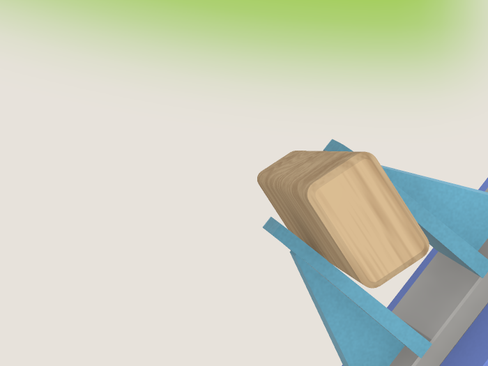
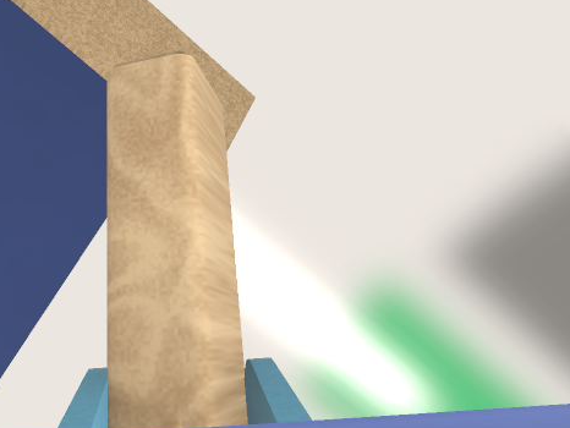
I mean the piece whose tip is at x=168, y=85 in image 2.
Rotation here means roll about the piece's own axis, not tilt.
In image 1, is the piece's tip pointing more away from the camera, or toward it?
toward
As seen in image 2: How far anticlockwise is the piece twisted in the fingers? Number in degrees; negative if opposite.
+18.6
